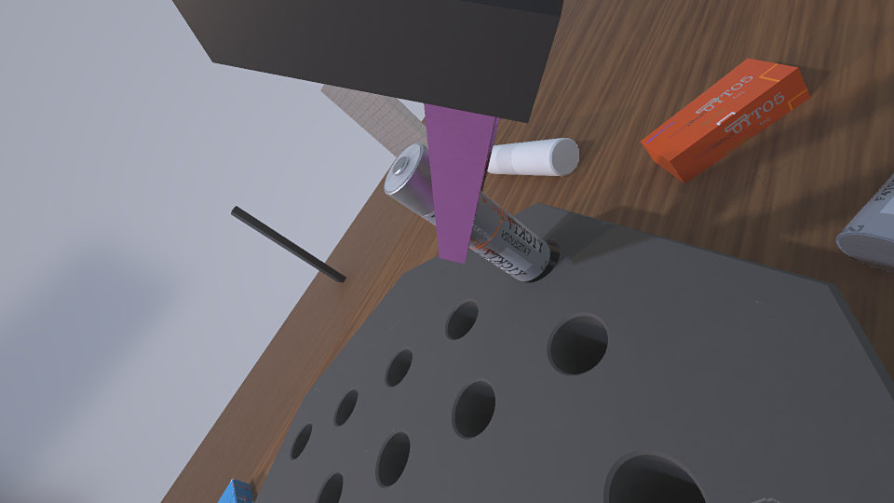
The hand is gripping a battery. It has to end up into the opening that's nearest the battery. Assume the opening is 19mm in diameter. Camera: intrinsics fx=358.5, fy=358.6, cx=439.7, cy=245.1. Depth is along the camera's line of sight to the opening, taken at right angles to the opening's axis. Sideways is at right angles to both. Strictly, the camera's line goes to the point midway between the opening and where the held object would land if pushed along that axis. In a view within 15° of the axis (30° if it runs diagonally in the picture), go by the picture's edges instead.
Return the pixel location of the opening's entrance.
(537, 260)

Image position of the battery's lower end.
(530, 260)

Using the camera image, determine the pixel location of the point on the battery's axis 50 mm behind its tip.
(438, 193)

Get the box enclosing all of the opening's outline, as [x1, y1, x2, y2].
[518, 241, 558, 281]

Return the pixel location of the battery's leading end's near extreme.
(543, 271)

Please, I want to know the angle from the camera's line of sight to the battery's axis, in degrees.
45 deg

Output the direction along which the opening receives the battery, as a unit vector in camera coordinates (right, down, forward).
[0.72, 0.57, 0.40]

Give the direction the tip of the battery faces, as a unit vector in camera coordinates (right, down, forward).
[0.72, 0.45, 0.53]

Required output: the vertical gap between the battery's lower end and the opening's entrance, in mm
3.8 mm

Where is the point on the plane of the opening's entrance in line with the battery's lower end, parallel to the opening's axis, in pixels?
(536, 265)

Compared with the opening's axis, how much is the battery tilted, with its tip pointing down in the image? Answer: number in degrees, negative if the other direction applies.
-4

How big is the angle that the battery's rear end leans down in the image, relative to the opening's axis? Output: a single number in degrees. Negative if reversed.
+4

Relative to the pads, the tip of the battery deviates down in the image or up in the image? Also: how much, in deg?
0 deg

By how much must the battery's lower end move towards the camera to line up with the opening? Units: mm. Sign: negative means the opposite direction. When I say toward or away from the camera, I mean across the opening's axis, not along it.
-1.3

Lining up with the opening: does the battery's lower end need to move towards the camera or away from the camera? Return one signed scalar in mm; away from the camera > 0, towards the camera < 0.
+1.3

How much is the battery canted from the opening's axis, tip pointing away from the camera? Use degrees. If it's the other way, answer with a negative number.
+9

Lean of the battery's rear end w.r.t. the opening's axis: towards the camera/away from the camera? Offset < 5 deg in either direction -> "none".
Towards

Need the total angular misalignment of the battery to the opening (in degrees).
10 deg
